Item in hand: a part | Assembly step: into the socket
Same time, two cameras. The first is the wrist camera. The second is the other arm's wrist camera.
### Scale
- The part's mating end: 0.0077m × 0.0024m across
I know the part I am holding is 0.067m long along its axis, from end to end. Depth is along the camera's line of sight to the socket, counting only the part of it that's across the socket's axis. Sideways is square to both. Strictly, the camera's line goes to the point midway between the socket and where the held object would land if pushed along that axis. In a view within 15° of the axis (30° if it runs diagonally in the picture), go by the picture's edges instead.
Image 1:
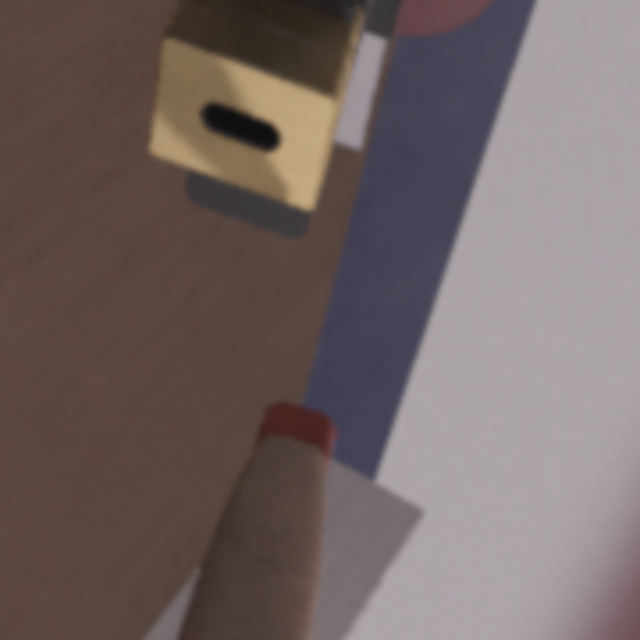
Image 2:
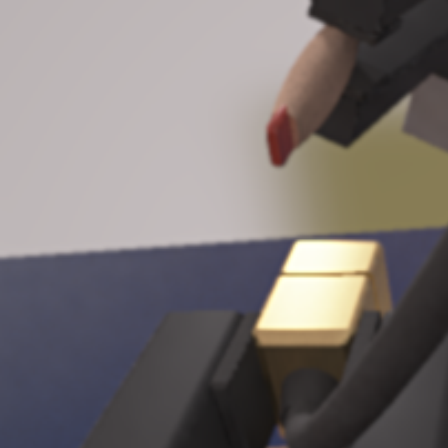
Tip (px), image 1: (301, 413)
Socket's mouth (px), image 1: (241, 127)
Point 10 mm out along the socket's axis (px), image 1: (223, 173)
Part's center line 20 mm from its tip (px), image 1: (271, 535)
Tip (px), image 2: (273, 149)
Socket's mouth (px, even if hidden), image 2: (347, 295)
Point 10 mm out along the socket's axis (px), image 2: (359, 262)
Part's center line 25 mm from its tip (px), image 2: (307, 96)
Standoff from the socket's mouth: 24 mm
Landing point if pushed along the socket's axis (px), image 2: (230, 217)
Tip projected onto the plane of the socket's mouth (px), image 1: (332, 290)
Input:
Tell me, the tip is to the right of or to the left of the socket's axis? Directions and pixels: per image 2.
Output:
Left
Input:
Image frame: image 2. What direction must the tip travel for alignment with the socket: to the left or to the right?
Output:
Right
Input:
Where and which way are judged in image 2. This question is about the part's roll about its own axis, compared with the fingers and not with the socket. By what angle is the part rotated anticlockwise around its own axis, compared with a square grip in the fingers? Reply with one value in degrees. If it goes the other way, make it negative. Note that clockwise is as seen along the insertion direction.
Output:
-19
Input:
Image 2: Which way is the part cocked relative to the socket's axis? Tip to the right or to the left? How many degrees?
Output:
0°
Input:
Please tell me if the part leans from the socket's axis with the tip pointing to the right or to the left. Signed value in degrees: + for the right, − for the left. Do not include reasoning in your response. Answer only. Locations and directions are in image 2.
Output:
0
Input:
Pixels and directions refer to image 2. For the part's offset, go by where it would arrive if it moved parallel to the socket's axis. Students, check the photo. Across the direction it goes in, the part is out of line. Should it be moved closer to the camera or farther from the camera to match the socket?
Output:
Farther
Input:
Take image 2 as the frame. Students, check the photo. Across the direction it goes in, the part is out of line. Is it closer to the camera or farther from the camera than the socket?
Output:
Closer
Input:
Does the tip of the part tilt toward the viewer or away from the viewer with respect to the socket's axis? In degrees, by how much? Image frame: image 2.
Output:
0°
